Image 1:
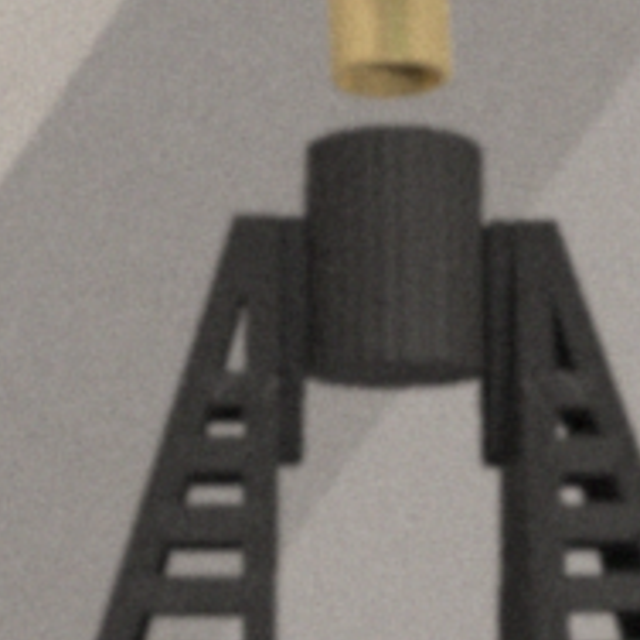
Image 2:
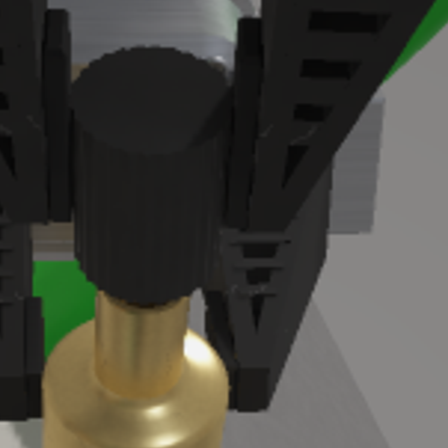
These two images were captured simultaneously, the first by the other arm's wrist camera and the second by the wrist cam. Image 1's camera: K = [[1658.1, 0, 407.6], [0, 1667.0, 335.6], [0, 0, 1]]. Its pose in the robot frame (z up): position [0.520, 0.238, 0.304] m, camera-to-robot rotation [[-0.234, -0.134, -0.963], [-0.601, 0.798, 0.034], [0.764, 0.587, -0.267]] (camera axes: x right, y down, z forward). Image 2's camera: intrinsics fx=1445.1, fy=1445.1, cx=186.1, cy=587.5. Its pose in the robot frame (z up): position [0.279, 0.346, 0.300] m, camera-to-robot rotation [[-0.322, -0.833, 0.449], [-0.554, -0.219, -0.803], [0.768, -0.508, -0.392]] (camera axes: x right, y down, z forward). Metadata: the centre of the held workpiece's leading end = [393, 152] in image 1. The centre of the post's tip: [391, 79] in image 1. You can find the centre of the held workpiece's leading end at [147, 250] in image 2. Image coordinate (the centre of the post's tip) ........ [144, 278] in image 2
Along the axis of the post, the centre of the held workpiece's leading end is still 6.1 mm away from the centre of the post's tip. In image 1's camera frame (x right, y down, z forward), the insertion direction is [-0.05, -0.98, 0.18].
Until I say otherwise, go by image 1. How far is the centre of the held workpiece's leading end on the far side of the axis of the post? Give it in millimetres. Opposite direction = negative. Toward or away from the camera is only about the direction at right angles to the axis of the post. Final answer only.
+1.6
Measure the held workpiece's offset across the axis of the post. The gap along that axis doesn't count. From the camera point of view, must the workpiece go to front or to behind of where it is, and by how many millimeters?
To front, 1.6 mm
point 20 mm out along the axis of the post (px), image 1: [401, 301]
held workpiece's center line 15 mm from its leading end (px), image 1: [394, 318]
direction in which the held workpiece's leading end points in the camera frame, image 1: [-0.01, -0.98, 0.19]
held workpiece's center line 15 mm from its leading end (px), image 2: [150, 140]
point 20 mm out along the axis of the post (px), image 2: [155, 138]
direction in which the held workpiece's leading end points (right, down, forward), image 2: [-0.04, 0.53, 0.85]
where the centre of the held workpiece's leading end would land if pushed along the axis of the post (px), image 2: [144, 289]
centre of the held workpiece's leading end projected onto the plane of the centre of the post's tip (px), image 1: [390, 86]
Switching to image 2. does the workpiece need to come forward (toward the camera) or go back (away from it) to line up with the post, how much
back, 1.6 mm
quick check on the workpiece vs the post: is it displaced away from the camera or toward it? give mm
toward the camera, 1.6 mm
